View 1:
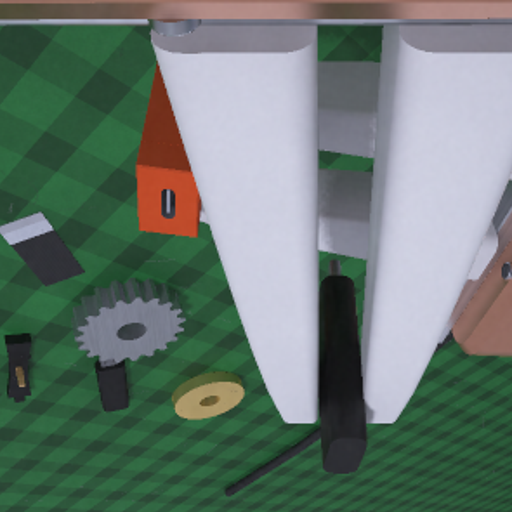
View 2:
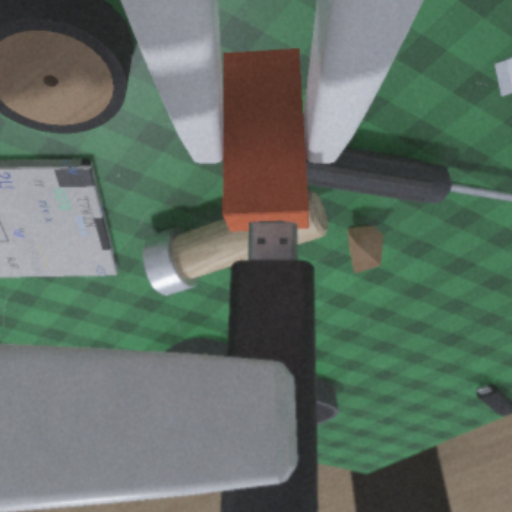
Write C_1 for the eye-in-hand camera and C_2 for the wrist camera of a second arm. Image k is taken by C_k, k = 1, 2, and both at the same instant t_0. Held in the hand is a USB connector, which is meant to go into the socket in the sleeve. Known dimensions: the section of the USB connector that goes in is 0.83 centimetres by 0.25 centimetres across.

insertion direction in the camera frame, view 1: [0.00, -0.84, 0.55]
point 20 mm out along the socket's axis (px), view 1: (157, 273)
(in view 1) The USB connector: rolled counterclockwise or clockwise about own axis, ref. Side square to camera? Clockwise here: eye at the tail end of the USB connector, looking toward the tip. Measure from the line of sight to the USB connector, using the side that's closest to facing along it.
clockwise
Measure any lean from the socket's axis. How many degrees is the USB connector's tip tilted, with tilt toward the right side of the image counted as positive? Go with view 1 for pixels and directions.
-2°
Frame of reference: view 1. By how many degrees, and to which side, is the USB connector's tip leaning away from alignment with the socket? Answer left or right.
2 degrees, left
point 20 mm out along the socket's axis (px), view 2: (269, 312)
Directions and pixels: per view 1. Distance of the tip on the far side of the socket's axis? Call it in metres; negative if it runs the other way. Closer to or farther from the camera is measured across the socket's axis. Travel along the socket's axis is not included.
+0.0046
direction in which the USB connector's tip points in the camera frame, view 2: [0.03, -0.89, 0.45]
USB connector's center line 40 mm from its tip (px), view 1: (342, 425)
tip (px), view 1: (332, 271)
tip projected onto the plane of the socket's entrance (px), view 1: (331, 235)
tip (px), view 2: (273, 223)
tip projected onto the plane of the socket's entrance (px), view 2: (271, 162)
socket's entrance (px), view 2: (267, 222)
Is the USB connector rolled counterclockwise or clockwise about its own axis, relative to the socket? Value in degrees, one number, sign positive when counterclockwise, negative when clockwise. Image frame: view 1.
+1
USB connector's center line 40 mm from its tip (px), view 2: (269, 498)
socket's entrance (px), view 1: (168, 204)
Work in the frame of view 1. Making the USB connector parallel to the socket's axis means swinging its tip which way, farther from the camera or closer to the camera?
closer
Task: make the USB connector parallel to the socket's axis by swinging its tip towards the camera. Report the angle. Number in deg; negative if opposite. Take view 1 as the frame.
+2
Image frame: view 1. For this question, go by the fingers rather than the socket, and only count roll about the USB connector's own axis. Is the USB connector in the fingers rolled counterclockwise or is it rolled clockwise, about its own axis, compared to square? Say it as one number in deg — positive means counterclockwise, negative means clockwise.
-9
